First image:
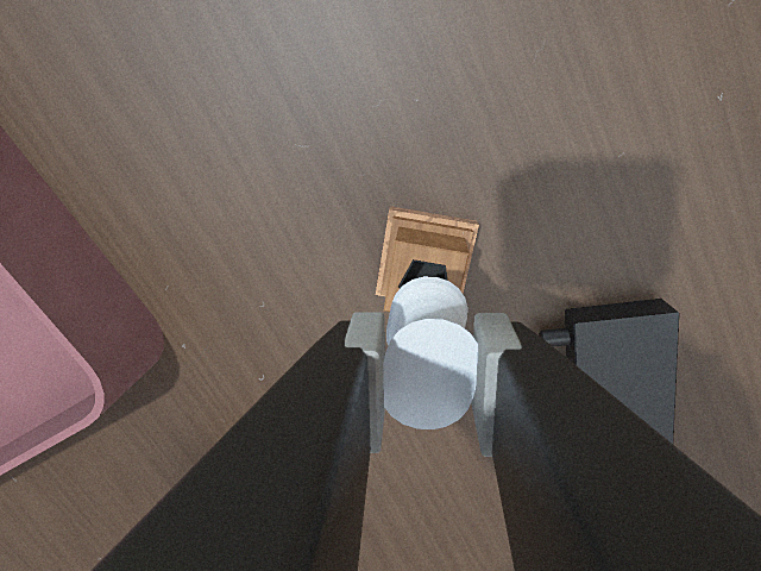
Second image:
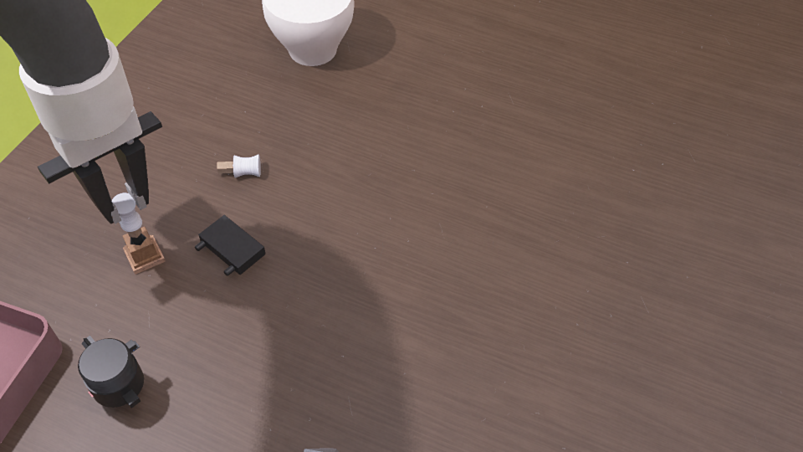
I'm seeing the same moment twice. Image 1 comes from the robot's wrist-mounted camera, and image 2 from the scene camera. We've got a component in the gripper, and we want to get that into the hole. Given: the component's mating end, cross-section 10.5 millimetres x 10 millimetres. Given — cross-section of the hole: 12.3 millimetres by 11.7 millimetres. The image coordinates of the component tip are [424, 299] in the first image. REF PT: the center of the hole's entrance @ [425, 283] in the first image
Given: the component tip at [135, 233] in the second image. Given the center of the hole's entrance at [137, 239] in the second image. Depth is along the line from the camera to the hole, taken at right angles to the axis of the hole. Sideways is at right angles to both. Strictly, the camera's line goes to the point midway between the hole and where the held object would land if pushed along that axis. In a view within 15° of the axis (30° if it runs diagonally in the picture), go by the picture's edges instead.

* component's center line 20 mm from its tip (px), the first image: [427, 334]
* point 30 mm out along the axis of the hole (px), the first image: [424, 335]
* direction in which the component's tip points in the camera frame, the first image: [0.07, -0.33, 0.94]
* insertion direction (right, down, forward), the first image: [0.09, -0.35, 0.93]
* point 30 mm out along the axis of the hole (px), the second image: [128, 216]
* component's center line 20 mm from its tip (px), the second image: [129, 217]
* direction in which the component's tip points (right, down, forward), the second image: [-0.02, 0.62, 0.78]
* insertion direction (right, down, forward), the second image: [-0.01, 0.60, 0.80]
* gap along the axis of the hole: 9.0 mm
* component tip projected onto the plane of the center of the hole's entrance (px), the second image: [137, 239]
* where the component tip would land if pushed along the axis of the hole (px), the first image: [424, 286]
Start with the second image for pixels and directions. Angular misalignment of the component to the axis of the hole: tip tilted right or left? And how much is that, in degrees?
1° left
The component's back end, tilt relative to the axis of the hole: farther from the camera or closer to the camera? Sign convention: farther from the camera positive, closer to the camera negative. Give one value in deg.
1
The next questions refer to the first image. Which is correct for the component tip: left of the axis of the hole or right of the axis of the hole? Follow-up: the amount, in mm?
0.1 mm left
